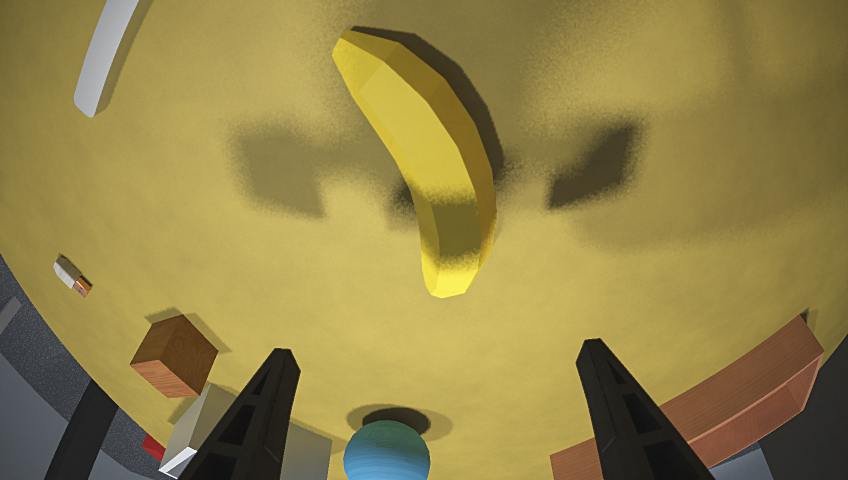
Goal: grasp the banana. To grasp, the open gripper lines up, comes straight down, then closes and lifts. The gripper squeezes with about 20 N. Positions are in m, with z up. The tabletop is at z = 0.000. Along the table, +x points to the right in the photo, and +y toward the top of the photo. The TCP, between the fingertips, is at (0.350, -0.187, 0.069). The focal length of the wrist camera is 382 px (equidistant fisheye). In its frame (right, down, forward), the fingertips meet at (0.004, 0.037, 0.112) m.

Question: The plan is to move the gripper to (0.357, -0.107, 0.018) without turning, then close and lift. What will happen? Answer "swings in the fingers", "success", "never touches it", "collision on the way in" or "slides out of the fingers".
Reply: slides out of the fingers
